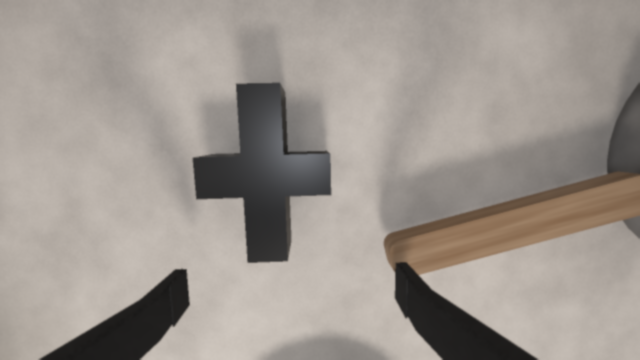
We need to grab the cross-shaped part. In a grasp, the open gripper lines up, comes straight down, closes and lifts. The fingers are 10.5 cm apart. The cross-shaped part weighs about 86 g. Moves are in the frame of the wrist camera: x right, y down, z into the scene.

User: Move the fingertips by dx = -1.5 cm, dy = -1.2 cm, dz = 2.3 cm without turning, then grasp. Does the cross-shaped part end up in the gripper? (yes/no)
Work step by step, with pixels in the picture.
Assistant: Open fingertips: (180, 252) and (360, 247)
Their height above the table: 1.5 cm
Way in: clear.
The fingers overlap it by 1.8 cm from their tips.
Width at the pads: 2.1 cm
Once gripped, the pads press on it head-on.
Weight: about 86 g
Center of mass: (267, 172), 4.3 cm horizontally from the middle of where it's gripped
The pads can hold that.
Answer: yes
